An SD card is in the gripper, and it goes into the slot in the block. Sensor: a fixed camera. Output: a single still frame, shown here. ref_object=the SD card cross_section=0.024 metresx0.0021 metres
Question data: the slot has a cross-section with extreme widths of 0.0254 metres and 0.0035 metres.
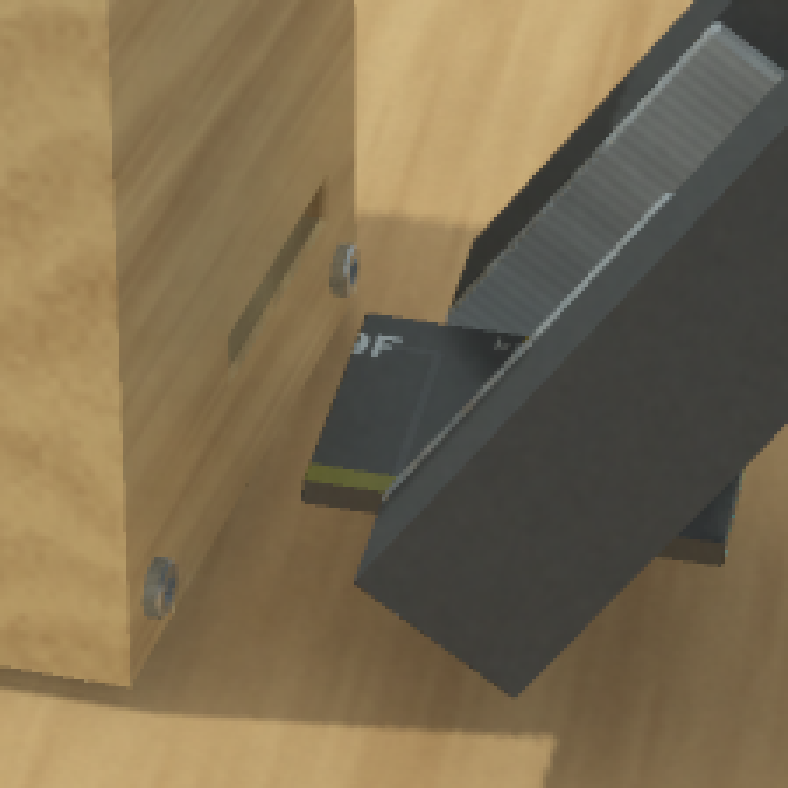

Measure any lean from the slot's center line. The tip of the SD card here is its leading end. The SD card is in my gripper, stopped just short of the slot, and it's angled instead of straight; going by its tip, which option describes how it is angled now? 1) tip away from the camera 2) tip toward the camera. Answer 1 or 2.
2
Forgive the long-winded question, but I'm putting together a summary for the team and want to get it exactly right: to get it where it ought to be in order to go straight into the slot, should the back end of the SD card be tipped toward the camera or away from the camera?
Toward
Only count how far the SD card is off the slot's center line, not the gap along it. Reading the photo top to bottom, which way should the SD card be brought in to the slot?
Toward the top
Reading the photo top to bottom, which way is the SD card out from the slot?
Toward the bottom
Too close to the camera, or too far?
Too close.
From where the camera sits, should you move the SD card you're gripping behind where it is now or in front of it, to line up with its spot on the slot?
Behind
